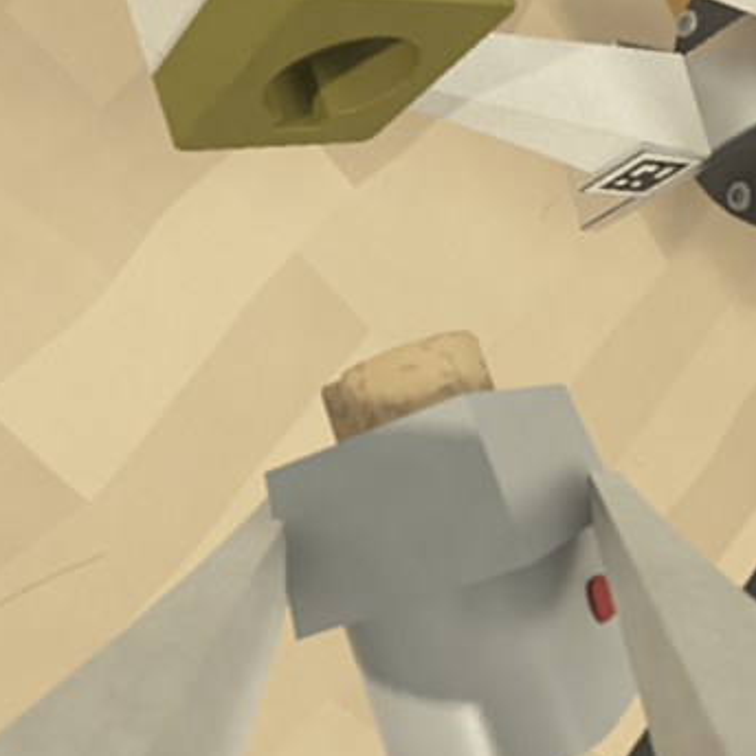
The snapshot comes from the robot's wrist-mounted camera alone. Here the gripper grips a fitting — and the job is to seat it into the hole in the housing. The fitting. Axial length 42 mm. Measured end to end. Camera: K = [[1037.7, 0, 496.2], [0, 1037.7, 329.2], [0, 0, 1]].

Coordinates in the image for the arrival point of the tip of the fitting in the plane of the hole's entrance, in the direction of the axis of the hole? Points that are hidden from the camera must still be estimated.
(319,103)

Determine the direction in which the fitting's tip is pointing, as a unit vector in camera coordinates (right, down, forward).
[-0.33, -0.93, 0.14]

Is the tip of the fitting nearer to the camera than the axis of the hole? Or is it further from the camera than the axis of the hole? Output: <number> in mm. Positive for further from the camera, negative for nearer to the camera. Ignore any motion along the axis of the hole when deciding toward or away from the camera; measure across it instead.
3.9

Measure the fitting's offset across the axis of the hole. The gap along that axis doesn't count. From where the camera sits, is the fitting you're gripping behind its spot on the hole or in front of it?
Behind

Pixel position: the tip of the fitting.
(406,354)

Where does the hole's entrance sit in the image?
(343,81)

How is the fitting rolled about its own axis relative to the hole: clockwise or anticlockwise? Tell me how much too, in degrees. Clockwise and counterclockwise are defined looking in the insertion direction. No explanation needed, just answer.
clockwise, 30°

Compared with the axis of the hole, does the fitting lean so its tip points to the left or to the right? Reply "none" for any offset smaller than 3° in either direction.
none

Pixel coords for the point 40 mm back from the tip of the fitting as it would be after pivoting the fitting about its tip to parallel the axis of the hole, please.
(529,712)
